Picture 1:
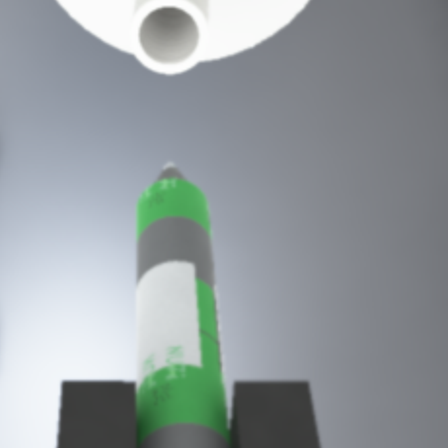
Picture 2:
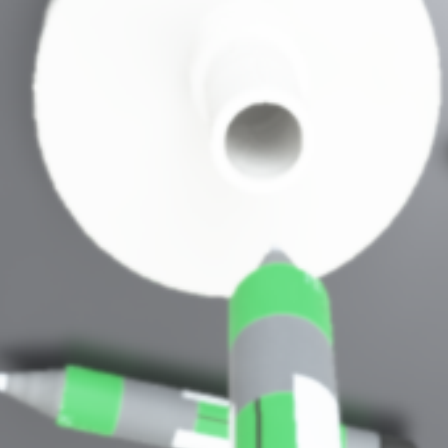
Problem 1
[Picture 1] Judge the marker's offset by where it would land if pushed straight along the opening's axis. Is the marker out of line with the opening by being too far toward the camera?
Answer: No
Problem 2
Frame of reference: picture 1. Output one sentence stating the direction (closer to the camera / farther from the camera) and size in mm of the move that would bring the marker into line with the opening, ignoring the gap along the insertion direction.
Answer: Move it 2.2 mm closer to the camera.
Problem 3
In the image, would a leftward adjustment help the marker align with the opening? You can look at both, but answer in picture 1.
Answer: Yes
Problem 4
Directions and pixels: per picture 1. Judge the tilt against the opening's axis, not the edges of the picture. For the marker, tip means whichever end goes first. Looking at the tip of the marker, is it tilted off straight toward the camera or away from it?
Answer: Away
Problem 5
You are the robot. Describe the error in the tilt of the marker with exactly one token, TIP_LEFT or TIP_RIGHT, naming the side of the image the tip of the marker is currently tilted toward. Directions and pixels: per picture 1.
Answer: TIP_LEFT
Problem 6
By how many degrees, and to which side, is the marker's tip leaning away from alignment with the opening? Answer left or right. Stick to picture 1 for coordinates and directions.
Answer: 4 degrees, left
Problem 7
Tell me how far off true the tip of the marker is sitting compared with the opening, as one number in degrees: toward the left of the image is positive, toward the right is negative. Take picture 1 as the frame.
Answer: 4°
